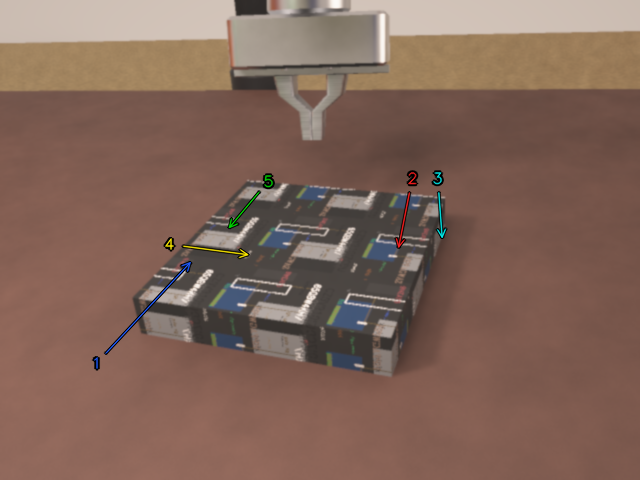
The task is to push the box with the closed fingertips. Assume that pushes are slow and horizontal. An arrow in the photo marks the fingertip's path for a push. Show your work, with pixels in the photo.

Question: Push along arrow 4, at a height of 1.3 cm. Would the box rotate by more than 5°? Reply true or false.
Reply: Center of mass: (305, 259)
Path: (183, 246) to (247, 254)
The line of the push goes through the center of mass.
That leaves almost no lever to turn it.
Answer: false
